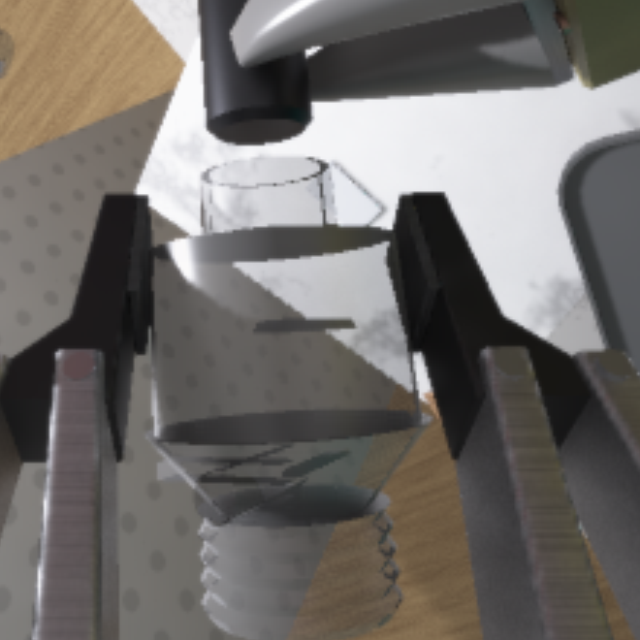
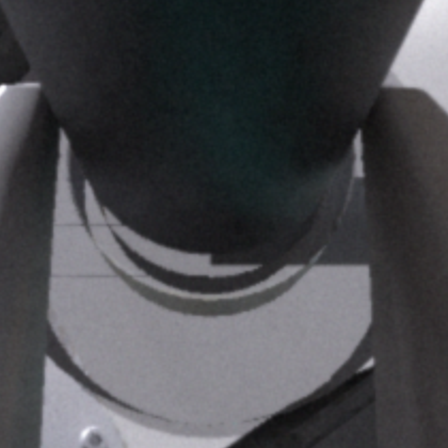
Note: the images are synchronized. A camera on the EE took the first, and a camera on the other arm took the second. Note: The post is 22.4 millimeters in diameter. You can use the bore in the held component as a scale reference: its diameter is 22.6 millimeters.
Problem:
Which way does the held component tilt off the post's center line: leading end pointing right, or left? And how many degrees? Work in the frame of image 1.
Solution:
0°

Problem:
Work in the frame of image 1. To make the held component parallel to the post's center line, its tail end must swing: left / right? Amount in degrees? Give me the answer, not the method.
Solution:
0°

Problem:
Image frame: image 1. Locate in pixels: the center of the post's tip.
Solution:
(260, 132)

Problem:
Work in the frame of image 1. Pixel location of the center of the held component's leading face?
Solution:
(264, 172)

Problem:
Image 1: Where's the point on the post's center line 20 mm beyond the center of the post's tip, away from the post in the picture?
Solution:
(268, 229)

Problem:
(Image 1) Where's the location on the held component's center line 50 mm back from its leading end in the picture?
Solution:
(287, 442)

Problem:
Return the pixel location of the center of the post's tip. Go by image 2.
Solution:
(210, 126)

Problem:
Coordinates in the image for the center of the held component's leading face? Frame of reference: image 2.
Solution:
(211, 153)

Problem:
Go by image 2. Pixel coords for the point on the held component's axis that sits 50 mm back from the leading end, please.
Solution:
(210, 246)

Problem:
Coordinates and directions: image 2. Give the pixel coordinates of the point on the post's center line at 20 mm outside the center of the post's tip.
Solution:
(210, 182)

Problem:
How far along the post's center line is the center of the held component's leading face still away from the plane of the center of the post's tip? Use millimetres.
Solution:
8 mm

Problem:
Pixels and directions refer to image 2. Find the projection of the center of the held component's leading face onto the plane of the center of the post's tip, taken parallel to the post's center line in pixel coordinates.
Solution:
(211, 127)

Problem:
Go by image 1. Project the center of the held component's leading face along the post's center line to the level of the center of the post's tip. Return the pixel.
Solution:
(260, 132)

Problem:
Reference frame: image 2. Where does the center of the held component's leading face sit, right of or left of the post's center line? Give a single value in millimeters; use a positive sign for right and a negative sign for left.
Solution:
0
